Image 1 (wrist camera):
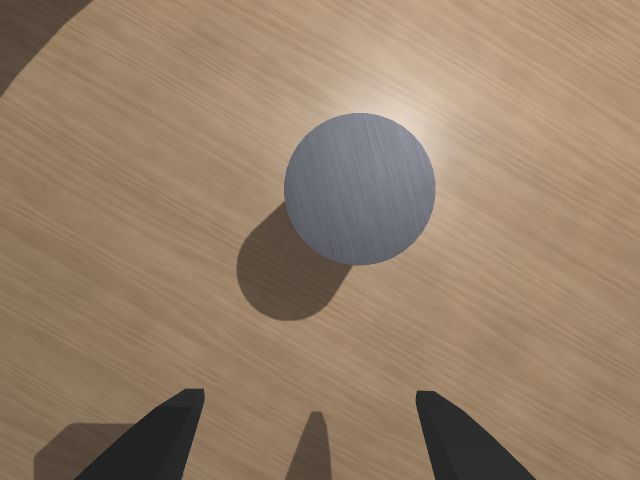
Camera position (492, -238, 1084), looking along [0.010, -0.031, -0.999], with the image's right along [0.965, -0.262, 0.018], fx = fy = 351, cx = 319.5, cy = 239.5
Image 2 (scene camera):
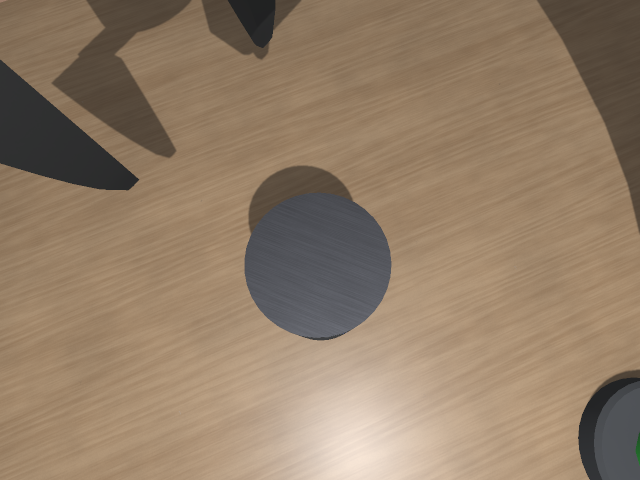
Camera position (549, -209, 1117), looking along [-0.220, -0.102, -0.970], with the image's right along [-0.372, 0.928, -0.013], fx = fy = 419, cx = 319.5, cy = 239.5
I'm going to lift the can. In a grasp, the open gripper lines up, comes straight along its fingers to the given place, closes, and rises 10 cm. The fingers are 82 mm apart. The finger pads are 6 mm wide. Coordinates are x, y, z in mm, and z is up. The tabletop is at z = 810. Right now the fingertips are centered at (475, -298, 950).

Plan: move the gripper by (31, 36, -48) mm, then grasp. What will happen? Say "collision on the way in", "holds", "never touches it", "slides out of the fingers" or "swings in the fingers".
never touches it
